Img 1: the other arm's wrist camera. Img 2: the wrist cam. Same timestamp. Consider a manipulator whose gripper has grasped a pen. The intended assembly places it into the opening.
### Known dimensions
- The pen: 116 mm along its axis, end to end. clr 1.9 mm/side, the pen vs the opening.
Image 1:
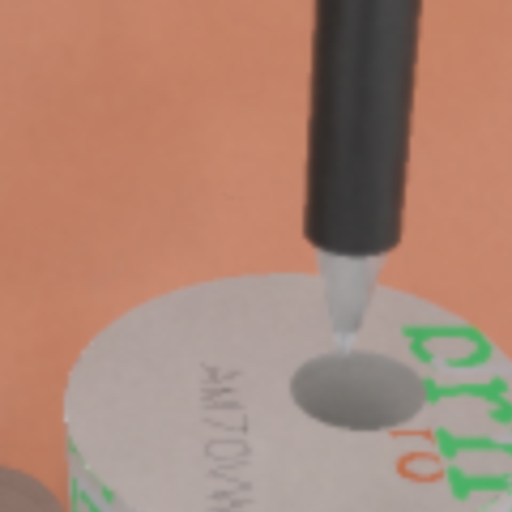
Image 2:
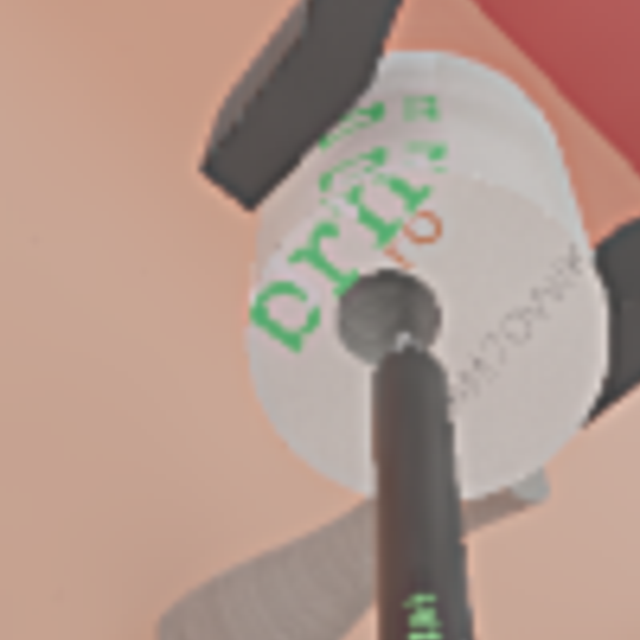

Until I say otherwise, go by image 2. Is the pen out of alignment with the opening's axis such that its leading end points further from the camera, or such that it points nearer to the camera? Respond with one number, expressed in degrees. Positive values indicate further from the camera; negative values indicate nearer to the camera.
0
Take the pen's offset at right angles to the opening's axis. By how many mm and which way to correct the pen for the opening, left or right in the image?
1.8 mm left
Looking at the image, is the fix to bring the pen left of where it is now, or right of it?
The fix is to bring it left.
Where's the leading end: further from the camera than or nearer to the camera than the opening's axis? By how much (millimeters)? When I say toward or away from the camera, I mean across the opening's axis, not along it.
Further, 0.2 mm
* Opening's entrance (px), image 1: (357, 389)
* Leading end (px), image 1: (343, 354)
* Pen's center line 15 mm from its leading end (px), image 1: (354, 192)
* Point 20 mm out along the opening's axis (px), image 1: (372, 176)
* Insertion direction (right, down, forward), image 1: [-0.01, 0.88, 0.48]
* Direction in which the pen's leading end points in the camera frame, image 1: [-0.01, 0.88, 0.48]
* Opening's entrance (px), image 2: (388, 318)
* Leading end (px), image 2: (406, 336)
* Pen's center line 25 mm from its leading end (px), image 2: (413, 443)
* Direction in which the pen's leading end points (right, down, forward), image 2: [0.01, -0.34, 0.94]
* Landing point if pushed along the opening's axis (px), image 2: (405, 320)
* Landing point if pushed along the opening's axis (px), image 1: (341, 396)
